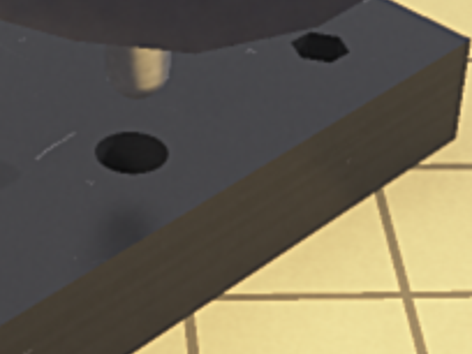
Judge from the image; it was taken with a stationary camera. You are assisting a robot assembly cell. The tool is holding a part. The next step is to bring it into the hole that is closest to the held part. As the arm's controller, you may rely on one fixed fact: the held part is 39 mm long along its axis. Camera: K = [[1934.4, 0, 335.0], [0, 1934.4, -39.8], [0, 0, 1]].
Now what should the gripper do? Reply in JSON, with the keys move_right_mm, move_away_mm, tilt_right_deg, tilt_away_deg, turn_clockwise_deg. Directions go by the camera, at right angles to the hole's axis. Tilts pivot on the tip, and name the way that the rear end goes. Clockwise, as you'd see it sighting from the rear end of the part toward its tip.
{"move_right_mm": -0.2, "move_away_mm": 0.1, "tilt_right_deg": 3, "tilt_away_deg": 5, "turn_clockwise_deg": 0}
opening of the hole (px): (131, 152)
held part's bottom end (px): (137, 91)
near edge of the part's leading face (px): (137, 100)
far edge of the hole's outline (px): (133, 131)
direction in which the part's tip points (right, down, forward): [-0.05, 0.82, 0.57]
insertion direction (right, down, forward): [-0.10, 0.87, 0.48]
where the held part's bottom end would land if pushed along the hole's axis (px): (134, 153)
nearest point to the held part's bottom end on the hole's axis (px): (135, 90)
